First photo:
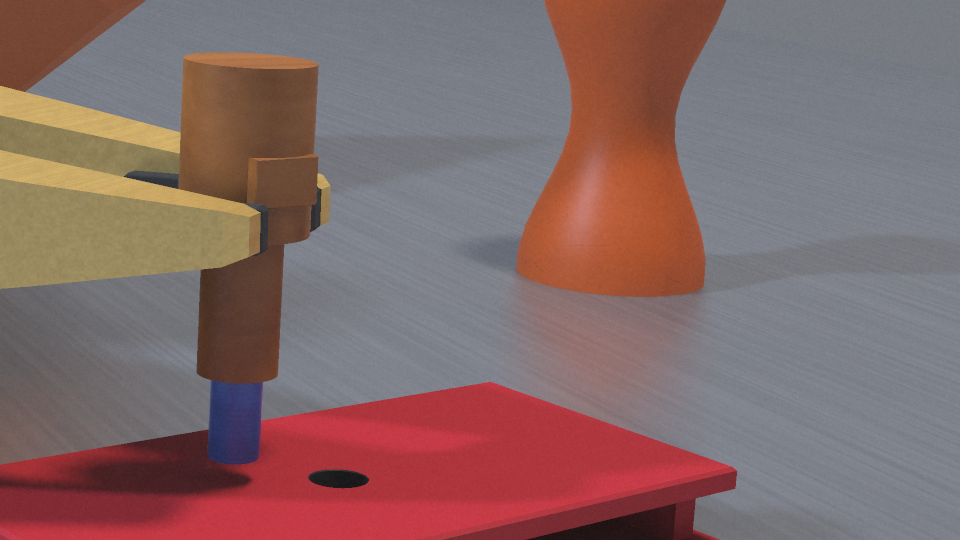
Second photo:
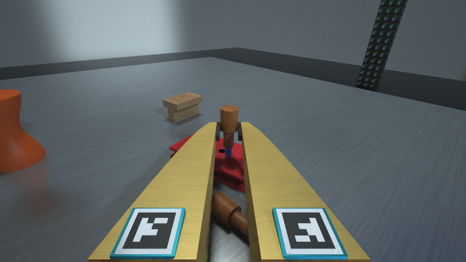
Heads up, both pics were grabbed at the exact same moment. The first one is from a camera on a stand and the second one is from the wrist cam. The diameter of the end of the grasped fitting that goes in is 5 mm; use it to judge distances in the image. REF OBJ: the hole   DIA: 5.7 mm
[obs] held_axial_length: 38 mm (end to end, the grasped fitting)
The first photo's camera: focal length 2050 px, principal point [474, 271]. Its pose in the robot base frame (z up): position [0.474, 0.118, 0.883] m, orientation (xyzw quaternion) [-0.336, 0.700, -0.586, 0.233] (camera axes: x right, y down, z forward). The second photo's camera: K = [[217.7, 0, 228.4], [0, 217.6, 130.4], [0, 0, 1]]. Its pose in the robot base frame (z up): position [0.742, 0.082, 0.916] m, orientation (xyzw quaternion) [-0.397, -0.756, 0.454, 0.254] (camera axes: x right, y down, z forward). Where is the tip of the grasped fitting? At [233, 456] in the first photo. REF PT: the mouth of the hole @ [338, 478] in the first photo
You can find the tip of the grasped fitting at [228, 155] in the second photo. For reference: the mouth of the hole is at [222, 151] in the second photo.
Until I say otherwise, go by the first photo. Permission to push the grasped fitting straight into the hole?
No. Shift the grasped fitting 10.2 mm to the right and 1.7 mm away from the viewer. Then push it straight in.
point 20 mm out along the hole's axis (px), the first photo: [349, 277]
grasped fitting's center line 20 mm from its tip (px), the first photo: [242, 252]
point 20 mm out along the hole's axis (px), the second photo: [222, 128]
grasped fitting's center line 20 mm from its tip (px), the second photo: [228, 131]
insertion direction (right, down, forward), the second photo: [-0.02, 0.89, 0.46]
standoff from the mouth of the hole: 2.3 mm
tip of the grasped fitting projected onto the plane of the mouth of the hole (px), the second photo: [228, 157]
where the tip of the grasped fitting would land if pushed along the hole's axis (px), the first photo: [232, 479]
